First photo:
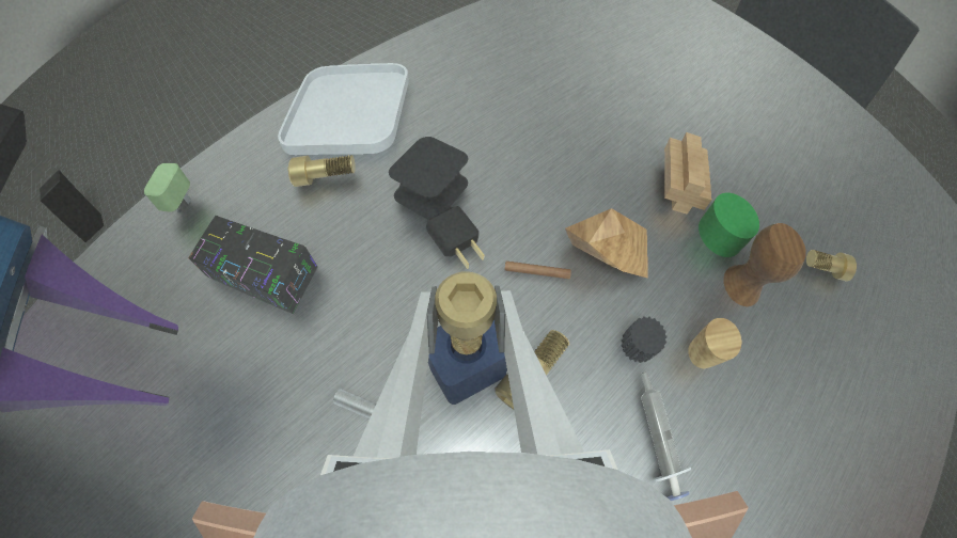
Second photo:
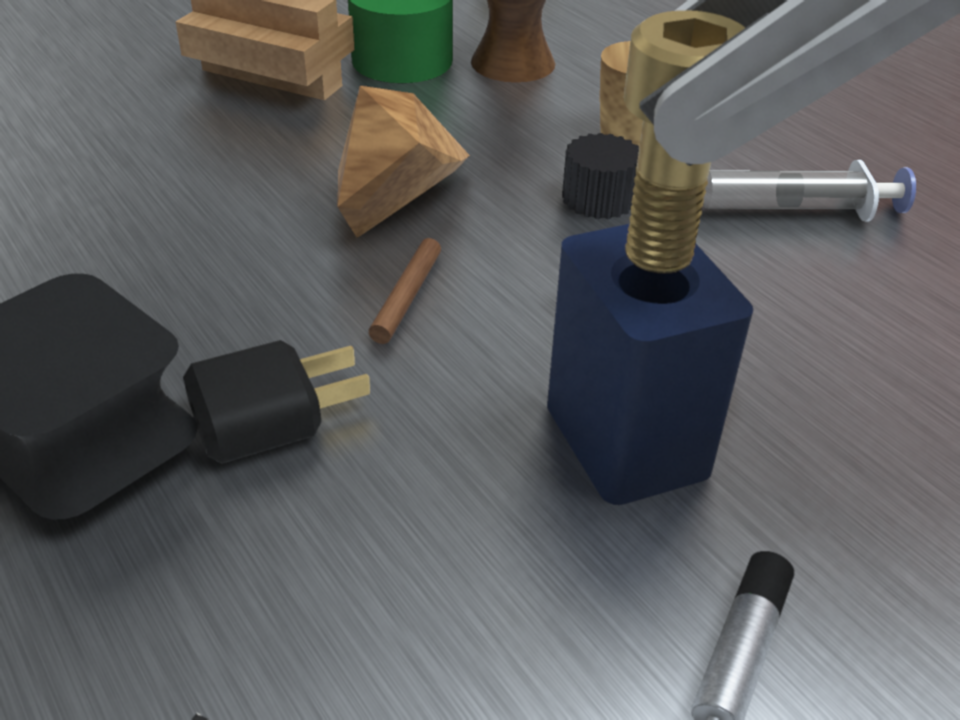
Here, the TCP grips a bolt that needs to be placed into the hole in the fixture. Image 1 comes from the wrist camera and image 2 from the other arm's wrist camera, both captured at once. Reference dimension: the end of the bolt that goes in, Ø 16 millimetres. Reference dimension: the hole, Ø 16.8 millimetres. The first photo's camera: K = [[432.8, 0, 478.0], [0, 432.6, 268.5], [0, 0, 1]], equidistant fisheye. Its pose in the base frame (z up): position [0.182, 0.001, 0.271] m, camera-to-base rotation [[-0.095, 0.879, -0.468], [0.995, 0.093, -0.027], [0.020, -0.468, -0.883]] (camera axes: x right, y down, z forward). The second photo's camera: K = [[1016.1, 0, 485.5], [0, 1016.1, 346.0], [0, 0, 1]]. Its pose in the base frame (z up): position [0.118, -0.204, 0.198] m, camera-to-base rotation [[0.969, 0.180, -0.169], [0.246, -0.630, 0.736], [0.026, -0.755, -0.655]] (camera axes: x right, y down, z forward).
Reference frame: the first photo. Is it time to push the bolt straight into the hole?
Yes. It's lined up and straight, so slide it straight in.

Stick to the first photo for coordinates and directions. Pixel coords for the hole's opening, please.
[466, 344]

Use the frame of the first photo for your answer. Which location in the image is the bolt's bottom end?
[466, 340]

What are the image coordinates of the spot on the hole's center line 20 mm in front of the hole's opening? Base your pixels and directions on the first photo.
[466, 331]

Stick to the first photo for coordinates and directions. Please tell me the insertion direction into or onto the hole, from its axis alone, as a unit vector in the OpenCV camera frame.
[-0.02, 0.47, 0.88]

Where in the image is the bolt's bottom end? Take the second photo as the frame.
[658, 254]

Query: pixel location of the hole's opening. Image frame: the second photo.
[655, 276]

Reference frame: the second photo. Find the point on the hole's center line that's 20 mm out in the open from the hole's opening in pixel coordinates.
[667, 204]

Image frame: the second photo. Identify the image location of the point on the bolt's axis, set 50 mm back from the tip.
[692, 49]

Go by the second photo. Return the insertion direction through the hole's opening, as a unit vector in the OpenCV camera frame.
[-0.03, 0.76, 0.66]

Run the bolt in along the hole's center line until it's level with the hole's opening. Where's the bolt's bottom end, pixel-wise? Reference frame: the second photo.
[655, 276]

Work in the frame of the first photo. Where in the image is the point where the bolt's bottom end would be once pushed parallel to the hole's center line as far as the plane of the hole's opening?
[466, 344]

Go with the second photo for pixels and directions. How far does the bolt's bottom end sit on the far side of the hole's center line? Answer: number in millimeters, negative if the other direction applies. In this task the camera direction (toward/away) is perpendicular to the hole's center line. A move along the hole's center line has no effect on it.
0.0

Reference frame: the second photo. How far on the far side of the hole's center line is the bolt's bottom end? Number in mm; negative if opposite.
0.0

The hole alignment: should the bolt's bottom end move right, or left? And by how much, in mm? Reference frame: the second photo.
0.0 mm
